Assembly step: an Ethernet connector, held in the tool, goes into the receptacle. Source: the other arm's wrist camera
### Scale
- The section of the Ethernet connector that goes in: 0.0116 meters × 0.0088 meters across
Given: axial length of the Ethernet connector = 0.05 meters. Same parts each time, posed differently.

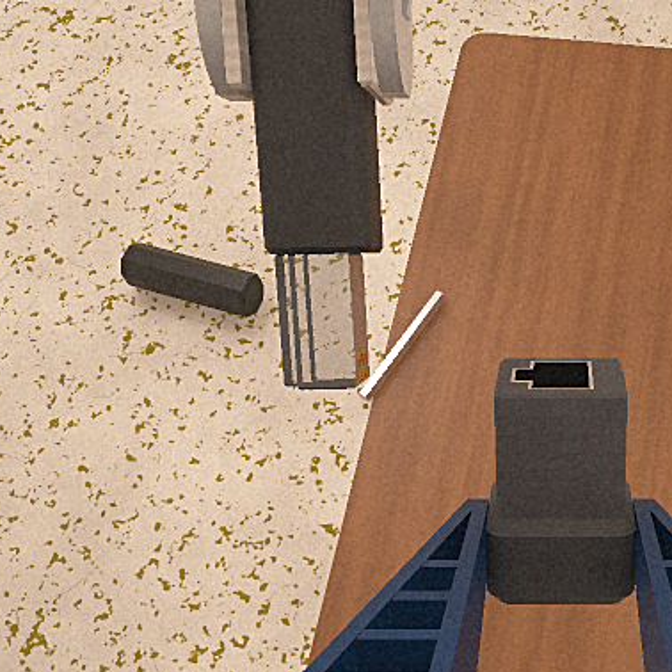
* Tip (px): (335, 383)
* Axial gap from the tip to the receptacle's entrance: 1.2 mm

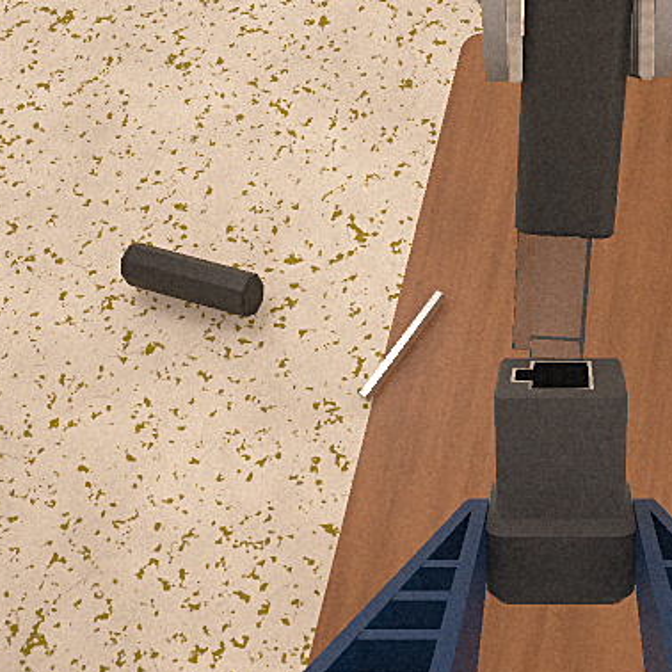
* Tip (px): (555, 347)
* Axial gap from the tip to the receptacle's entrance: 2.5 mm

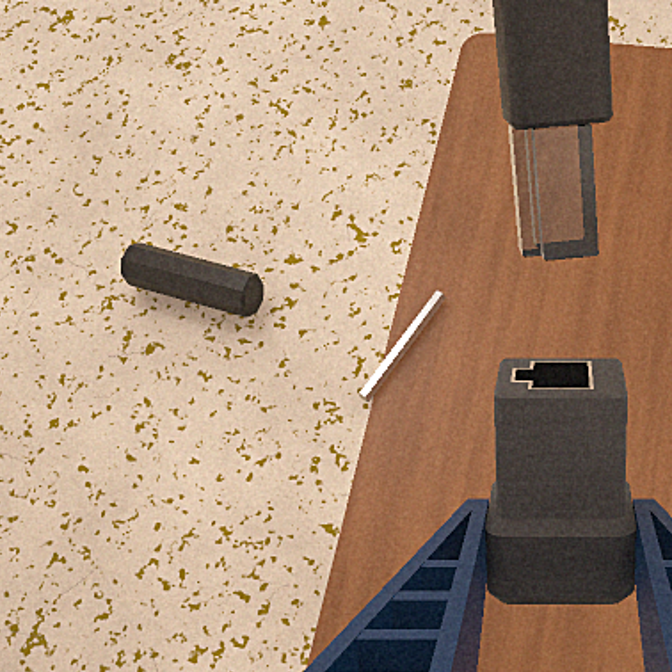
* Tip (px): (565, 249)
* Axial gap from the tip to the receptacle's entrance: 14.7 mm

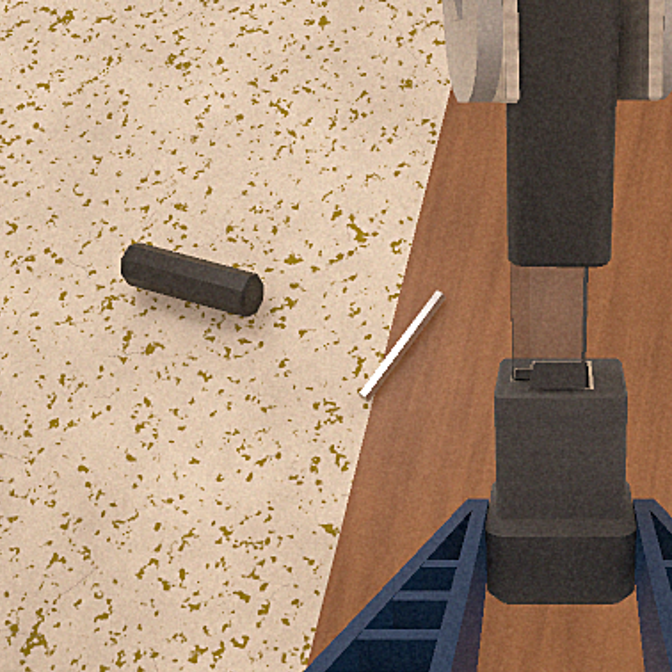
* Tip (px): (556, 374)
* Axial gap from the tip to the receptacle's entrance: 0.5 mm

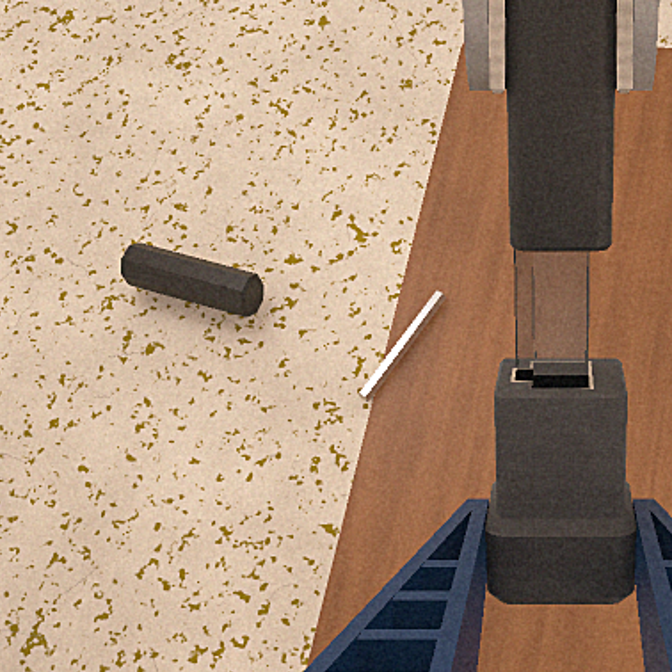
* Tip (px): (560, 363)
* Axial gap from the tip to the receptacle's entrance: 1.4 mm

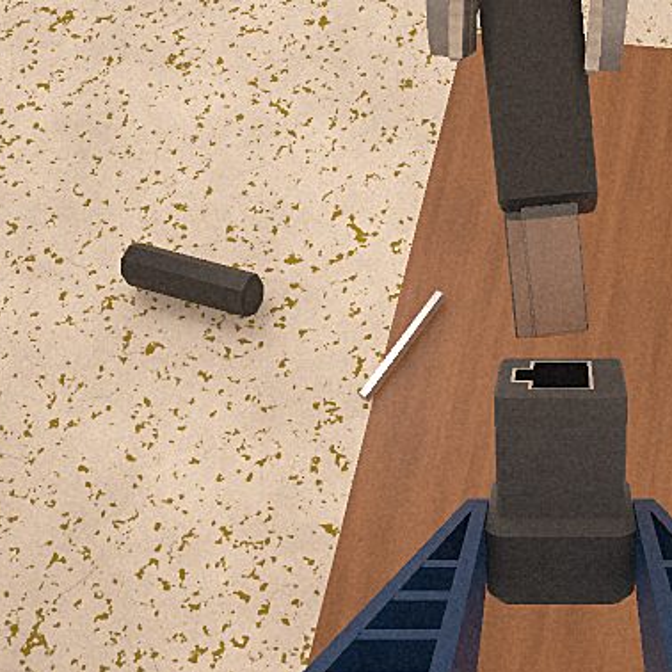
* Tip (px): (561, 334)
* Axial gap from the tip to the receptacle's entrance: 5.1 mm

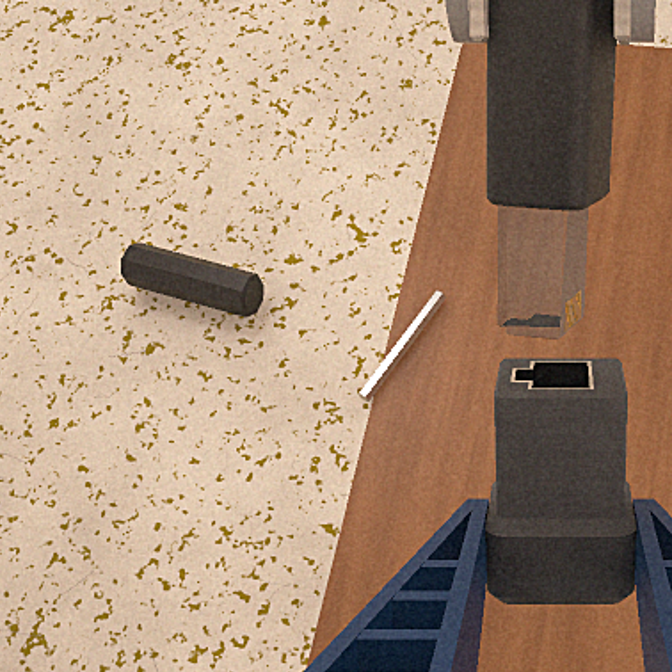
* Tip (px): (546, 326)
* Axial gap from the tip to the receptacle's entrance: 6.3 mm
